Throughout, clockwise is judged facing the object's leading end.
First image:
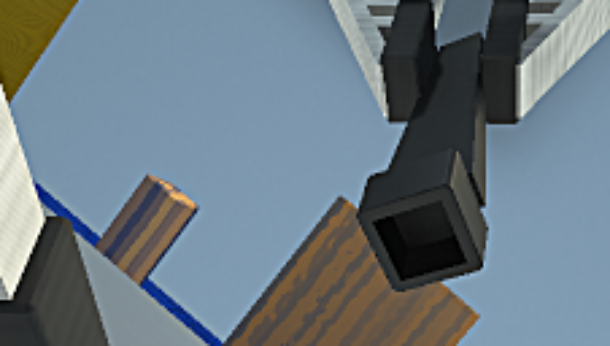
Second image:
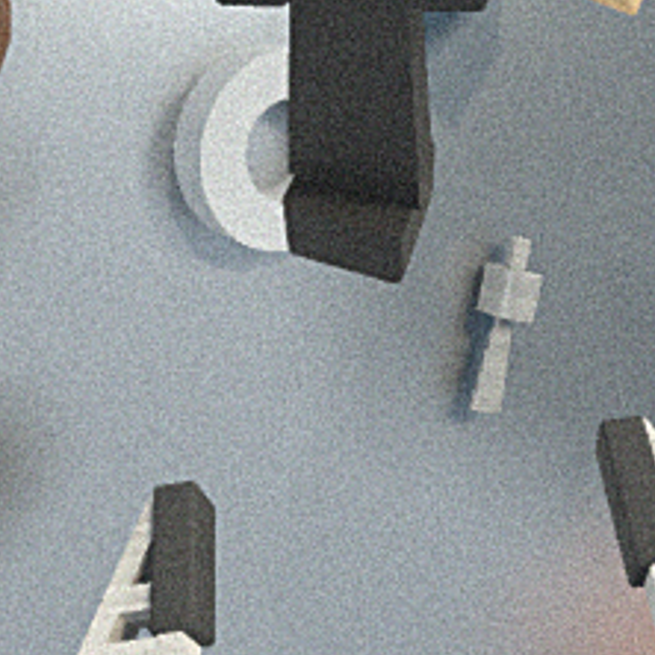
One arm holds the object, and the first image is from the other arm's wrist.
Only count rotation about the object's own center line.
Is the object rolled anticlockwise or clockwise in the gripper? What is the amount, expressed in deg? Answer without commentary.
Anticlockwise, 18 deg

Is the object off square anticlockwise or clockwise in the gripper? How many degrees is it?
Anticlockwise, 18 deg
